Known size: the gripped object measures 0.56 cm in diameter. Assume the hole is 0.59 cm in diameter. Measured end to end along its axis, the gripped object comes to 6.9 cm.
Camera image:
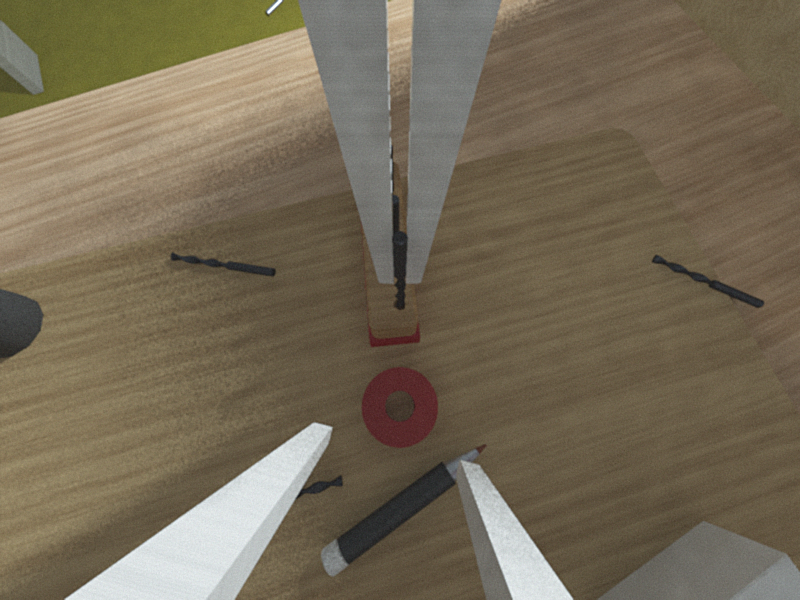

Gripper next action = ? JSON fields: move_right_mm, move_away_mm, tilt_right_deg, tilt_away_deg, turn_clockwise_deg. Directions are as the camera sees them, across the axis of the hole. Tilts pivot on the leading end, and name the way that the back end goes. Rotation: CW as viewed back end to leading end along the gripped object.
{"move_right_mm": 0.0, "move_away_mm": -0.1, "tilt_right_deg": 0, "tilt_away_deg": 0, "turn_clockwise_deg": 0}
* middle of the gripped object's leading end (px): [399, 304]
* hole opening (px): [399, 304]
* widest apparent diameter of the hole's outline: 11 px
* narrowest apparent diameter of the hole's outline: 10 px
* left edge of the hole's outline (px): [394, 304]
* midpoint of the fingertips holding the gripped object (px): [399, 278]
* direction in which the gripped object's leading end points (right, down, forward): [0.00, 0.37, 0.93]
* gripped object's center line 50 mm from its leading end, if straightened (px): [399, 261]
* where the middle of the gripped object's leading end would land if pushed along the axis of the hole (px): [399, 304]
